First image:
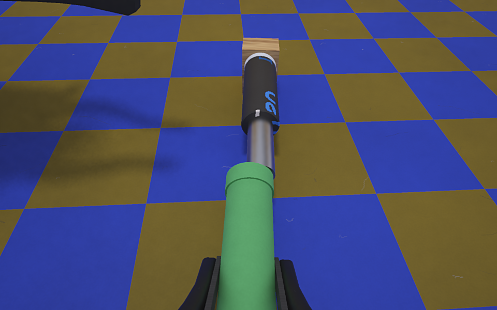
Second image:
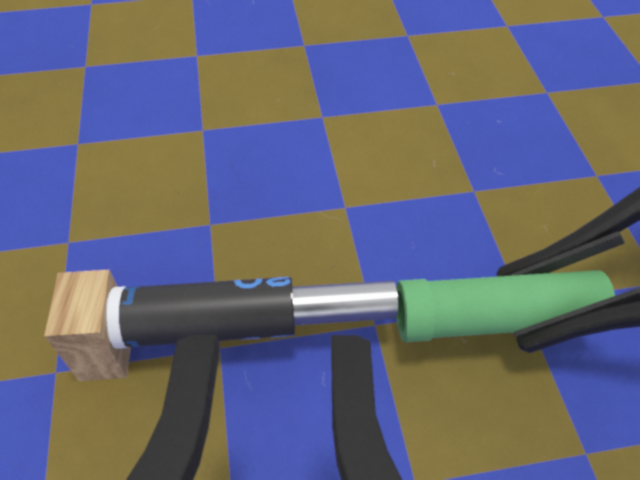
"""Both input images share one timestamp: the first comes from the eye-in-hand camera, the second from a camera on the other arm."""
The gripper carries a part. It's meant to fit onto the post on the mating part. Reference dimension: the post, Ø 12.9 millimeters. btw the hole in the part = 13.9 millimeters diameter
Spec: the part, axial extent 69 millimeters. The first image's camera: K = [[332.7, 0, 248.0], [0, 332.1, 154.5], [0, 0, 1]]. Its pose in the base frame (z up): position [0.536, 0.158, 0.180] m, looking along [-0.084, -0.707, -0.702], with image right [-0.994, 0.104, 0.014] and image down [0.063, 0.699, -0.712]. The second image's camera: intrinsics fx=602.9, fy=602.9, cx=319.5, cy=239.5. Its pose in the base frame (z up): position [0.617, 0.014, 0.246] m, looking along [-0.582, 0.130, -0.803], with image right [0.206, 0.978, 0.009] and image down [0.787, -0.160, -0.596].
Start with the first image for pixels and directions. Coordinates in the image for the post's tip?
(260, 175)

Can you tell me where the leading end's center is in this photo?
(249, 178)

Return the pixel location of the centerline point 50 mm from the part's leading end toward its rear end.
(246, 292)

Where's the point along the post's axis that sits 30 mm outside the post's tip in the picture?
(260, 235)

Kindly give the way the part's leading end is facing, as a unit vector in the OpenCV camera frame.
[0.02, -0.70, 0.71]

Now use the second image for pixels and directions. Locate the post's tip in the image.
(394, 299)

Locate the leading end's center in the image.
(400, 311)

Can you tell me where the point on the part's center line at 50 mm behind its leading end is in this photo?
(546, 301)

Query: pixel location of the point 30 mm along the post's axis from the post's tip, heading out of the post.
(481, 293)

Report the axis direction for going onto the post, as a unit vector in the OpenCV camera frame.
[-1.00, 0.06, -0.06]

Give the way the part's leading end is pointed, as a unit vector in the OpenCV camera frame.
[-1.00, 0.06, -0.06]

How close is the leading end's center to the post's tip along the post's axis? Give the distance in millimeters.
1.5 mm

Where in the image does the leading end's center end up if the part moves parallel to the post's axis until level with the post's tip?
(396, 311)

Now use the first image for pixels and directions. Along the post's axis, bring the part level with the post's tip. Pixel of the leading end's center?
(249, 175)
